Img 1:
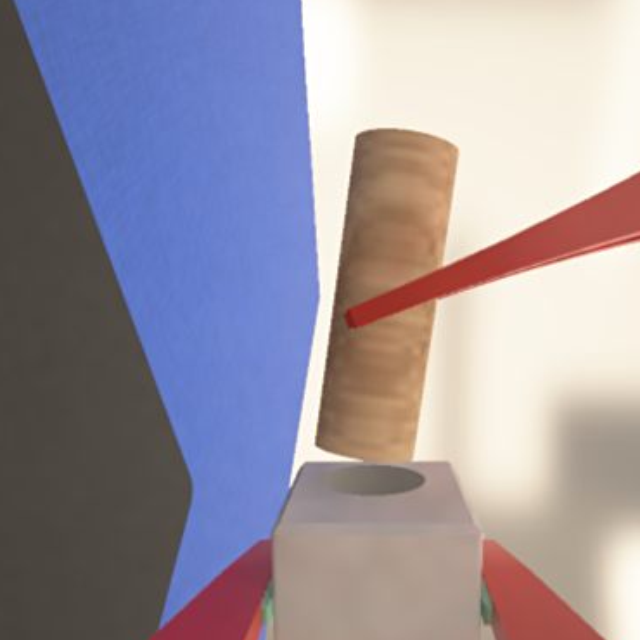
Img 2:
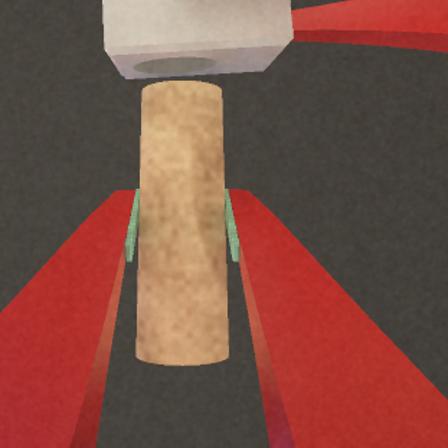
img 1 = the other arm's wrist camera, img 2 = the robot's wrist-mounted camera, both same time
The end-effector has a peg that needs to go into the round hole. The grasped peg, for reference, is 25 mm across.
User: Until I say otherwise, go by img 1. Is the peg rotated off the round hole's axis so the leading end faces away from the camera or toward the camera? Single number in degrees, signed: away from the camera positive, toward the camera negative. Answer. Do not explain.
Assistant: -3
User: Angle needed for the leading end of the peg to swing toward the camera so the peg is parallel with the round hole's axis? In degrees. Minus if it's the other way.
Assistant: -3
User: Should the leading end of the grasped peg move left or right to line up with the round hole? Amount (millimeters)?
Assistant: Right, 2.4 mm
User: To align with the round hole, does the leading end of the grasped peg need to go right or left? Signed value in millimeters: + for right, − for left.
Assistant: 2.4
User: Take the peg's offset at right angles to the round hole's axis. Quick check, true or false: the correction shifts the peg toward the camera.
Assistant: False
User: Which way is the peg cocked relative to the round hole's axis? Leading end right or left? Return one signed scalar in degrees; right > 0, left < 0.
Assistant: -8
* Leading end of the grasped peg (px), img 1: (364, 450)
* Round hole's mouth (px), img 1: (373, 479)
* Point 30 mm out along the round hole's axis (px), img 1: (373, 361)
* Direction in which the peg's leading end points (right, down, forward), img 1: [-0.14, 0.98, 0.10]
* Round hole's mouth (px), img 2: (175, 66)
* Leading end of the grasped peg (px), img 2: (181, 92)
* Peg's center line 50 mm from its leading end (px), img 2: (182, 262)
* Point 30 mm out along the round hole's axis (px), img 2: (181, 164)
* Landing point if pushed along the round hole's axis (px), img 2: (180, 67)
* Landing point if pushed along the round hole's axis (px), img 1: (364, 480)
